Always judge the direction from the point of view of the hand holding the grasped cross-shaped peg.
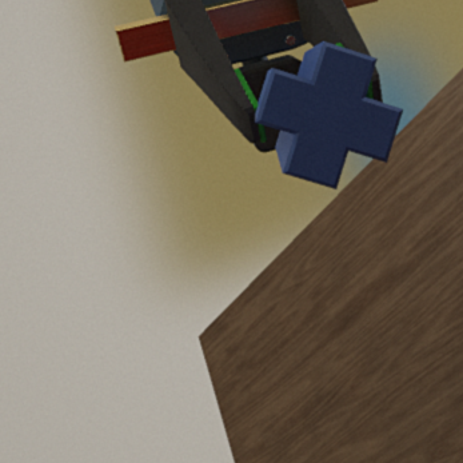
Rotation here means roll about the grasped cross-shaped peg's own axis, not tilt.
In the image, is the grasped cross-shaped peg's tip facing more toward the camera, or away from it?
toward

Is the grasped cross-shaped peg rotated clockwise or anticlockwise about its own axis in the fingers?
anticlockwise
